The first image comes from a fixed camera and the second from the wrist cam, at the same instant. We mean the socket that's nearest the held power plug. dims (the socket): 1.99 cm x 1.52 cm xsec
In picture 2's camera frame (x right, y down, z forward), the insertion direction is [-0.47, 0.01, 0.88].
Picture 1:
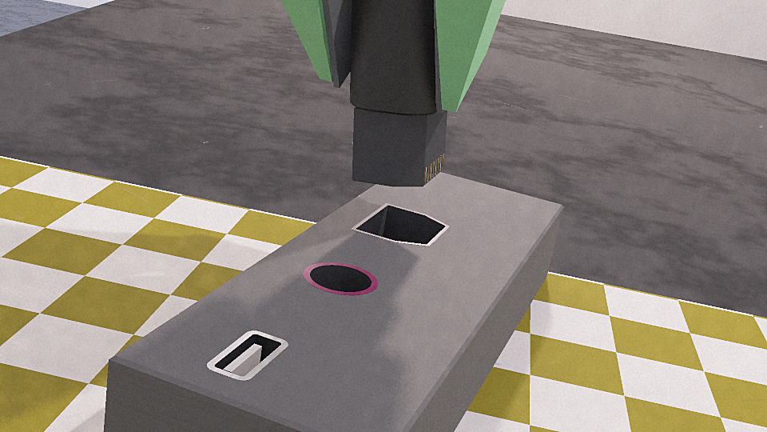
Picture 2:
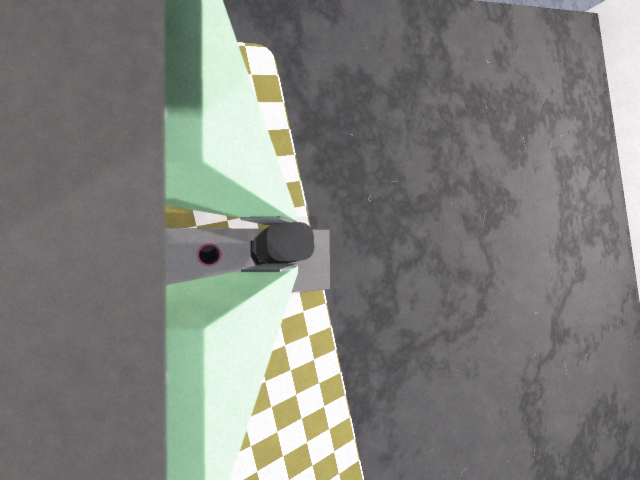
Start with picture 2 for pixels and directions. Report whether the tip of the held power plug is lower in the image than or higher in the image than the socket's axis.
Higher
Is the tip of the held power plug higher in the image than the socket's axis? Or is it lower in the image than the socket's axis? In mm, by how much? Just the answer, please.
Higher, 2.2 mm
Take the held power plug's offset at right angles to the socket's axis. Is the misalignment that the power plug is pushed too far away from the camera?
No
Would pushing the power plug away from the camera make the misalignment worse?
No
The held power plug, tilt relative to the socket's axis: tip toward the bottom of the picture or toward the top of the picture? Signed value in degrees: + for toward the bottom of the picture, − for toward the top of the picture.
+7
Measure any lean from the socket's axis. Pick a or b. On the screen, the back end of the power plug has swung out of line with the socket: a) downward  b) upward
b
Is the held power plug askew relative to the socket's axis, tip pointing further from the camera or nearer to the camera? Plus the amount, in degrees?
Further, 3 deg
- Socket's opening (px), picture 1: (404, 225)
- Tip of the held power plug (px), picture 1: (401, 173)
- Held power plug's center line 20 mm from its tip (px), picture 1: (405, 81)
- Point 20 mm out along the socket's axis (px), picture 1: (420, 138)
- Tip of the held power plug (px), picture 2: (270, 249)
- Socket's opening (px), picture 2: (267, 253)
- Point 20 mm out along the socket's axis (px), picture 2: (276, 253)
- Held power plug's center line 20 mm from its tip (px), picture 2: (279, 246)
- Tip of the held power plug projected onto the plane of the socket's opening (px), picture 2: (265, 249)
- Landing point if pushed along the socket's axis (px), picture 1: (392, 224)
